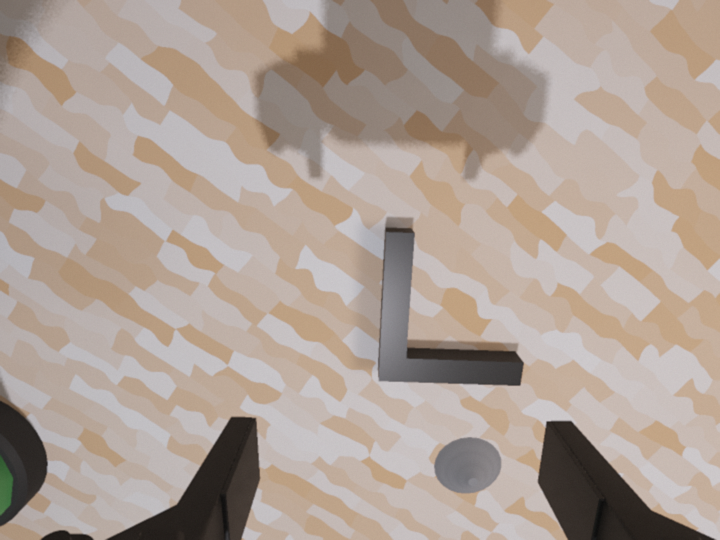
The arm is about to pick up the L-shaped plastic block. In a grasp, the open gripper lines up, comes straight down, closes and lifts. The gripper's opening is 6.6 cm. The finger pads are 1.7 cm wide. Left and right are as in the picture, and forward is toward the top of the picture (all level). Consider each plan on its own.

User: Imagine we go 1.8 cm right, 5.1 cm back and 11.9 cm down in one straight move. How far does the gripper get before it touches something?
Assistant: All the way

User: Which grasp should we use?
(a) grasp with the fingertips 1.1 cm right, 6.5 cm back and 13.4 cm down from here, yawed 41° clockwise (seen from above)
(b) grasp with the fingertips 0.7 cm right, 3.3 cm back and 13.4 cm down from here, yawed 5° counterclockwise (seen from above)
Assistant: (b)

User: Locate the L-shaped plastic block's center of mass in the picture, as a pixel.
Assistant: [424, 333]
